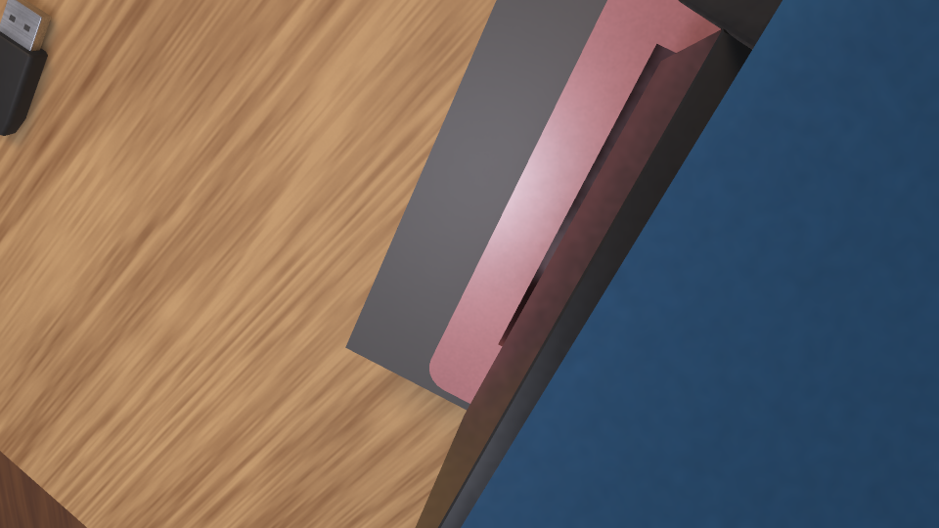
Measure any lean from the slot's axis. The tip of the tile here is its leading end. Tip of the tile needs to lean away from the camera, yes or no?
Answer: No
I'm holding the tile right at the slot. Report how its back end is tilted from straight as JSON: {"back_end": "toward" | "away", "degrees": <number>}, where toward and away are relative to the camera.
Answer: {"back_end": "toward", "degrees": 9}
